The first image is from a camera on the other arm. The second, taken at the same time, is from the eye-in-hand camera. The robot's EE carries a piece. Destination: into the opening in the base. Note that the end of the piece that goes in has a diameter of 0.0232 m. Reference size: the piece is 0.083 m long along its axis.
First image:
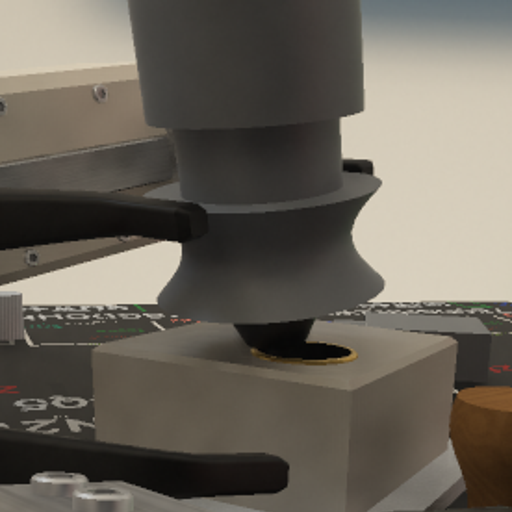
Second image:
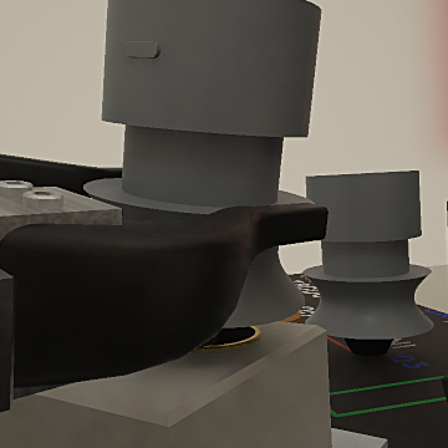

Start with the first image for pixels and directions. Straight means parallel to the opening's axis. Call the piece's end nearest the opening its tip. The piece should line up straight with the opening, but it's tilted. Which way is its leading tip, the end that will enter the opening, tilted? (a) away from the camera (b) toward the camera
a
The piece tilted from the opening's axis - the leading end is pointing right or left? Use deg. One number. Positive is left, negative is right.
-6
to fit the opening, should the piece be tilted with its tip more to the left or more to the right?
left
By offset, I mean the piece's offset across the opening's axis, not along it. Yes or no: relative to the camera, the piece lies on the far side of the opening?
Yes
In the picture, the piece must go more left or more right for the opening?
More right
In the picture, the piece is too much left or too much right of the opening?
Too much left
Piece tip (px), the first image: (276, 339)
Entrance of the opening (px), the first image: (304, 350)
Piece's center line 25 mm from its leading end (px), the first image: (267, 242)
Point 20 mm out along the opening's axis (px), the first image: (307, 270)
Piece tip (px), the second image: (188, 334)
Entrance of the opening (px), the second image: (210, 333)
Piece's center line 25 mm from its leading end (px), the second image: (195, 242)
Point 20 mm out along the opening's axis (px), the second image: (206, 260)
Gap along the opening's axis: 1.7 mm
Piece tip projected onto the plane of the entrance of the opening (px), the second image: (188, 340)
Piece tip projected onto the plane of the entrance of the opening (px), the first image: (275, 345)
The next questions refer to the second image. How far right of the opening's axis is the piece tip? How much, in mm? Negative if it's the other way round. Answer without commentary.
-6.1
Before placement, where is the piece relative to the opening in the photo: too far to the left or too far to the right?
It's too far to the left.
